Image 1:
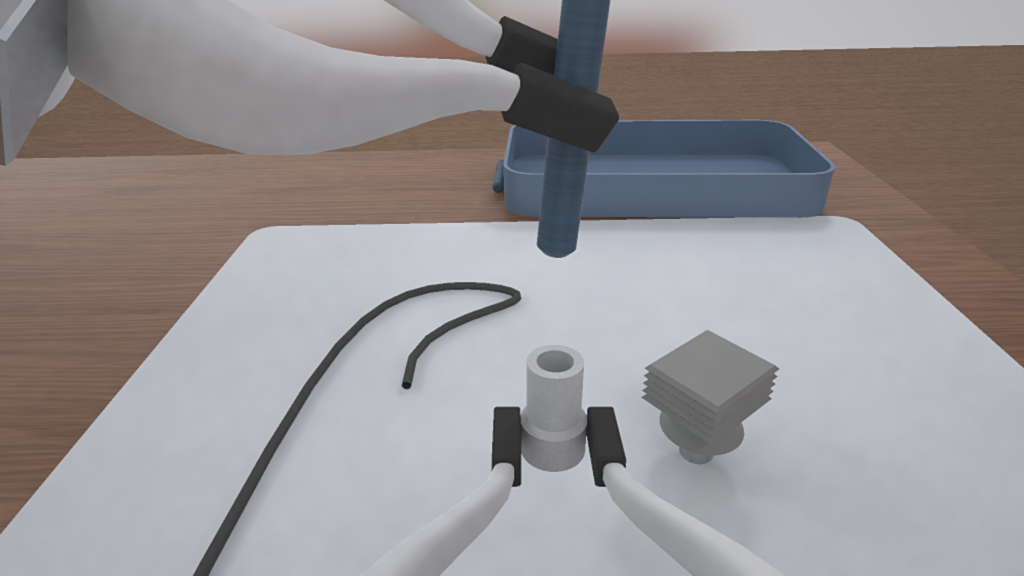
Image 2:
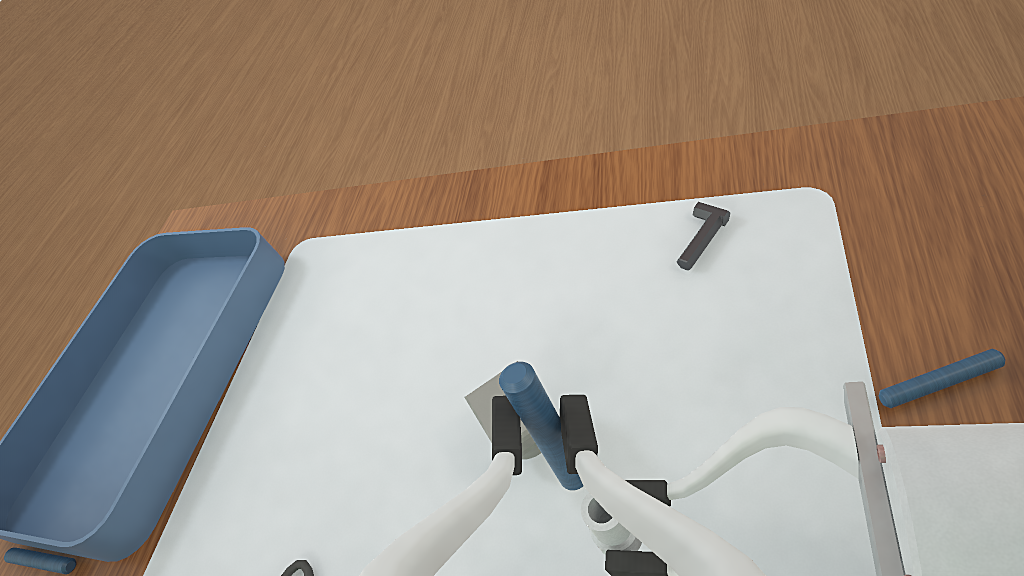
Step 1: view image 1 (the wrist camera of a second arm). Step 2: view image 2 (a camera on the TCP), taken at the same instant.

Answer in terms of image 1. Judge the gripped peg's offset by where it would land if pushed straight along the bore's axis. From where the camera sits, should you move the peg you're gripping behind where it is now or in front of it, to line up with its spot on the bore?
In front
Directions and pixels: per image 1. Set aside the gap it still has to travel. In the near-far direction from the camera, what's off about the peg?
It's too far from the camera.
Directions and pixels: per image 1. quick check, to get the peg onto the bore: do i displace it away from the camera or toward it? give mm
toward the camera, 1.1 mm
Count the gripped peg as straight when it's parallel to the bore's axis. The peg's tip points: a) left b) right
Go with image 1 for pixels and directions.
a
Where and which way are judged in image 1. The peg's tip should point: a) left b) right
b
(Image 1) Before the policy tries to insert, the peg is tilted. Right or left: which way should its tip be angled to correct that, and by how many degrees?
Right, 4.9 degrees
